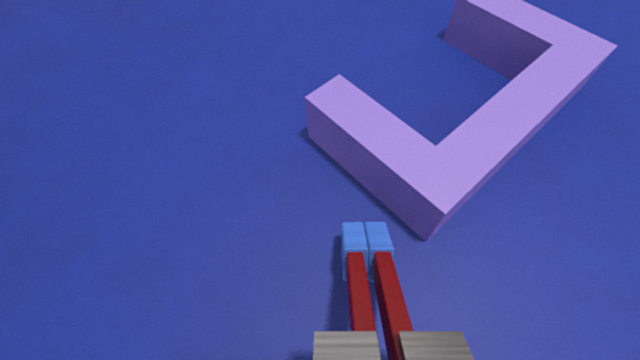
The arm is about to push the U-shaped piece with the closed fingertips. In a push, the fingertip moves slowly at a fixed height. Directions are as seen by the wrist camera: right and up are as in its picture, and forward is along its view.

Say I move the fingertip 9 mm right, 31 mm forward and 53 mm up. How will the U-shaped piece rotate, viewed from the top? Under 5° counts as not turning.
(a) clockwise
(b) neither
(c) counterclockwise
a
